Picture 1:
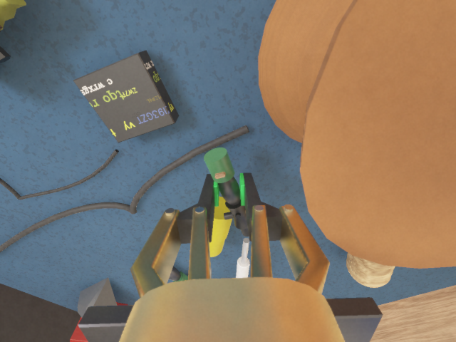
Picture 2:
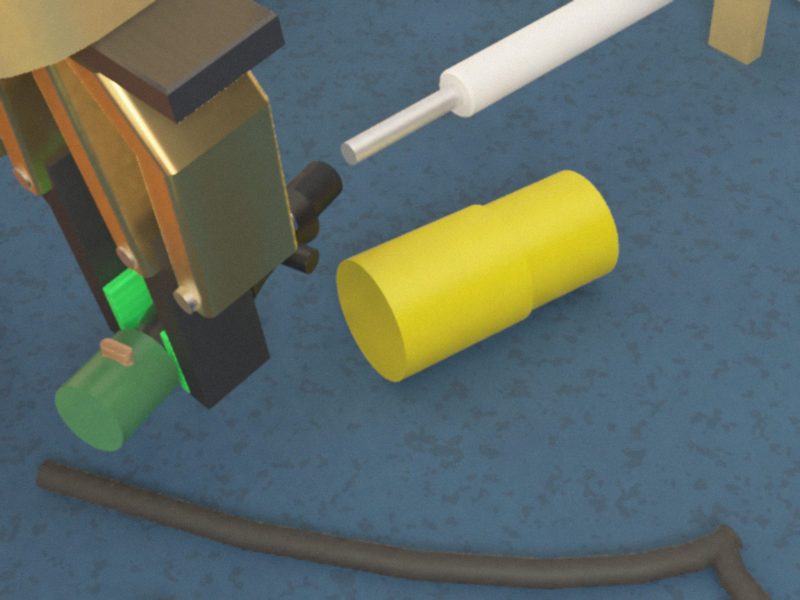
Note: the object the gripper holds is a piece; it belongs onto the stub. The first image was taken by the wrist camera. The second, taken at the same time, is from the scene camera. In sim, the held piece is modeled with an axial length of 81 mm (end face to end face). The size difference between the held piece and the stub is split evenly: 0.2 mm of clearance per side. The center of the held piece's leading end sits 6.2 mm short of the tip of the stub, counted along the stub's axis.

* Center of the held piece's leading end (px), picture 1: (247, 232)
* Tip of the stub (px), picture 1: (246, 240)
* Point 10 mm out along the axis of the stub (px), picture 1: (247, 232)
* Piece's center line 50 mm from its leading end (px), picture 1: (230, 190)
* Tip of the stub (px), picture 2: (348, 154)
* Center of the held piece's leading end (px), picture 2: (325, 178)
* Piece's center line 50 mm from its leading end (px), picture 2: (190, 316)
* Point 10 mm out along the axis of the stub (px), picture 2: (312, 174)
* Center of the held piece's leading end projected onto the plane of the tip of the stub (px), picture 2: (346, 166)
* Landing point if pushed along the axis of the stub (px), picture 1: (247, 236)
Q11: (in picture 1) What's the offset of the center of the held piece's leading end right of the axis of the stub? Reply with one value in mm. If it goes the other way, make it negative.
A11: 0.2
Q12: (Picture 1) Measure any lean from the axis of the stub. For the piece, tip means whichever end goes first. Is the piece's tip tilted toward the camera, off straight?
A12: No.
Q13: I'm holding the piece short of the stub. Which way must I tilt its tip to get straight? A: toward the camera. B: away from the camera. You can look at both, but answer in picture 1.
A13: A
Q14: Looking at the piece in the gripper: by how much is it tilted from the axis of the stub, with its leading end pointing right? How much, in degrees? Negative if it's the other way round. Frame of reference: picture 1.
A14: 18
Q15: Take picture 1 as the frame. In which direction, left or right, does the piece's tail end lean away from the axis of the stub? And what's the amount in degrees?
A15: Left, 18 deg
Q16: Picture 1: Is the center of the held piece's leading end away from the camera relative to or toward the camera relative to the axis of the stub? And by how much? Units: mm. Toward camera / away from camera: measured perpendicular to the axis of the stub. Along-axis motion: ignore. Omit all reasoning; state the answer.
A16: Away, 3.9 mm
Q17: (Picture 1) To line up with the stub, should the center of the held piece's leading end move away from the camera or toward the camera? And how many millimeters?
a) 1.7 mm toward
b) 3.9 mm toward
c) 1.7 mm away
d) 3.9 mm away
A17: b
